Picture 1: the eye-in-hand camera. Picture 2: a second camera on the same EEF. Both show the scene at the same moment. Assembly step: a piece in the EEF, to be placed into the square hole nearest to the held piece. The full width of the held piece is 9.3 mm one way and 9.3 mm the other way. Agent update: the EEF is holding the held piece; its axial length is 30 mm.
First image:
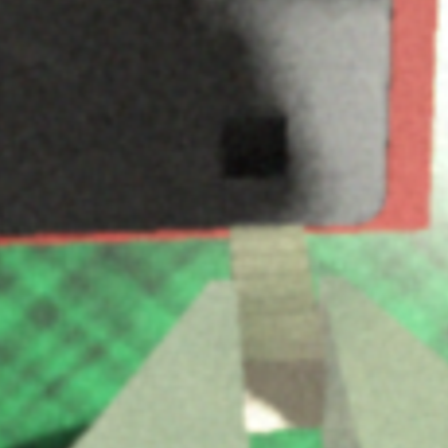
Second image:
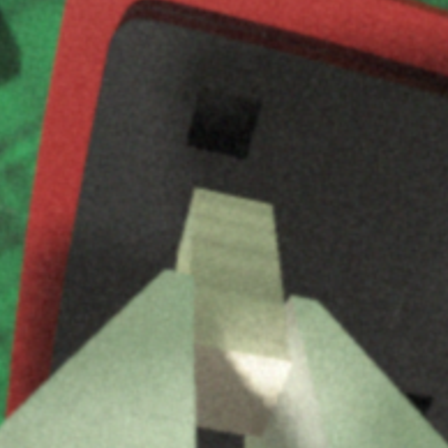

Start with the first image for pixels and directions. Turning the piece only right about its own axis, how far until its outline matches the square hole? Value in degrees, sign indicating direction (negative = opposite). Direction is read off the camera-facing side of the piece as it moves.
0
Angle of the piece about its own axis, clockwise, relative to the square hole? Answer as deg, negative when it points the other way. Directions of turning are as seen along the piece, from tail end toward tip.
0
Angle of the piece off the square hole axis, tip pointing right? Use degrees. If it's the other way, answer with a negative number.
0
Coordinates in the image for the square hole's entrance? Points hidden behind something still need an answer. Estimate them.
[254, 149]
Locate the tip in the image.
[266, 259]
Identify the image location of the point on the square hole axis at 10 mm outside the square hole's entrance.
[257, 178]
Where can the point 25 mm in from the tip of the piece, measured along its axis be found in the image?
[279, 371]
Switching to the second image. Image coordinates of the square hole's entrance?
[223, 125]
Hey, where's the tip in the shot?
[224, 230]
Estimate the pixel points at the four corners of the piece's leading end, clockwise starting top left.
[195, 187], [271, 205], [251, 269], [178, 254]
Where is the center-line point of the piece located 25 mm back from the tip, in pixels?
[225, 360]
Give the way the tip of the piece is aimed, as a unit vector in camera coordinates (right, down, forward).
[-0.06, -0.52, 0.85]
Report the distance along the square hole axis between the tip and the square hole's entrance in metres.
0.034 m
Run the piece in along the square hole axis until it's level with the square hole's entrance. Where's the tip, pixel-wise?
[223, 127]
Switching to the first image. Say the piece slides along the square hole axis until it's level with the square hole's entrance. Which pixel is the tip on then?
[254, 147]
